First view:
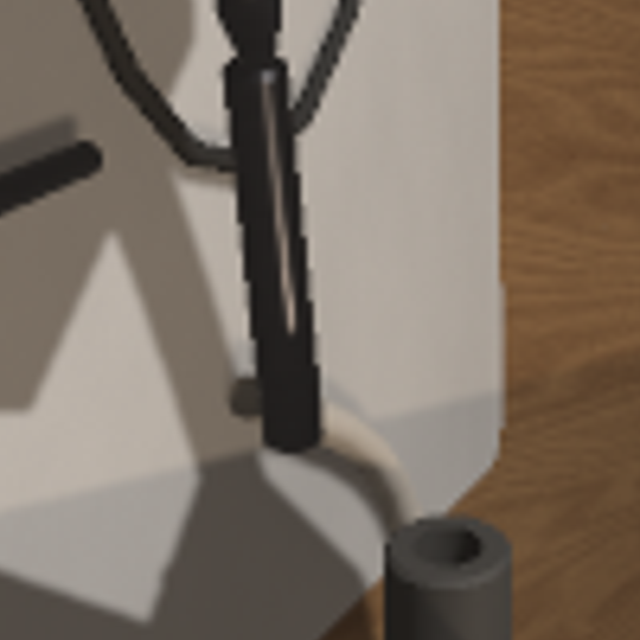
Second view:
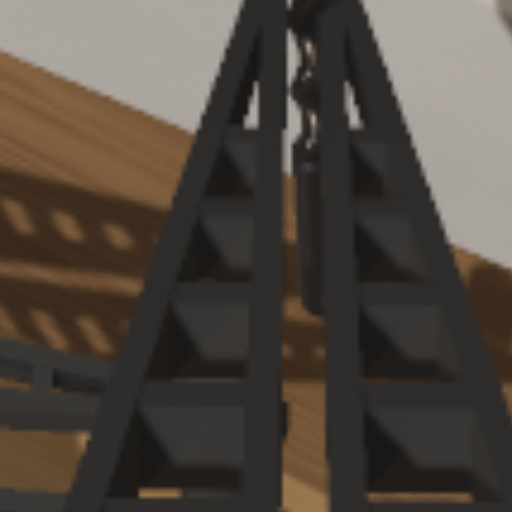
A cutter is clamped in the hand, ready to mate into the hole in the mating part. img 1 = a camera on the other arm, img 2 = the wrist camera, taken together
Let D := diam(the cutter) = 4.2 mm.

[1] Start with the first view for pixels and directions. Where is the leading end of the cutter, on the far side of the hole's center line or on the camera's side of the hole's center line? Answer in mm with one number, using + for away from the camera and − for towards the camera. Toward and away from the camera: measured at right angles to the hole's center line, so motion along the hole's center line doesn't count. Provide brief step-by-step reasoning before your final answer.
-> The first view: leading end at (294, 440), hole at (447, 546)
The second view: leading end at (321, 300), hole at (210, 407)
Let g be the gap along the axis, d the offset away from the first view's camera, and s the offset to the right in the first view
s ≈ -9.8 mm
In the first view it looks 6.9 mm out along the axis: 0.84 g + 0.55 d + 0.02 s = 6.9
In the second view it looks 12.4 mm across the axis (right is positive): 1.0 d - 0.09 s = 12.4
Solving: g = 0.9 mm, d = 11.5 mm
Final answer: 11.5
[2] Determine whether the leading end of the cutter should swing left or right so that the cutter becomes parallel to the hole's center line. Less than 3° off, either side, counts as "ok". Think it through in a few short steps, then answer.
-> Leading end at (294, 440)
30 mm back along its center line: (250, 25)
If it were straight, that would be at (282, 19)
The difference has a component of 31.7 px left
At about 16.19 px/mm, that's 31.7 / 16.19 = 2.0 mm
Its rear end leans asin(2.0 / 30) = 4° that way, so its leading end points right
Final answer: left
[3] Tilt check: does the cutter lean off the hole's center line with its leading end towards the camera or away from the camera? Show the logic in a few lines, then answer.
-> If it were straight, the cutter would be seen about 59° from end-on
It's seen about 58° from end-on
Its rear end leans 59 - 58 = 1° towards the camera, so its leading end points away from the camera
Final answer: away
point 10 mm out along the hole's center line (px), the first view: (447, 405)
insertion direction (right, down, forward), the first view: [0.00, 0.93, 0.36]
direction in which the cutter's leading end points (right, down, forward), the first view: [0.06, 0.92, 0.39]
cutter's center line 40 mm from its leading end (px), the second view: (309, 68)
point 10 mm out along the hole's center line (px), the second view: (206, 363)
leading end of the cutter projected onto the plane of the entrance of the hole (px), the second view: (321, 304)
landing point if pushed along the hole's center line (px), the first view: (294, 453)
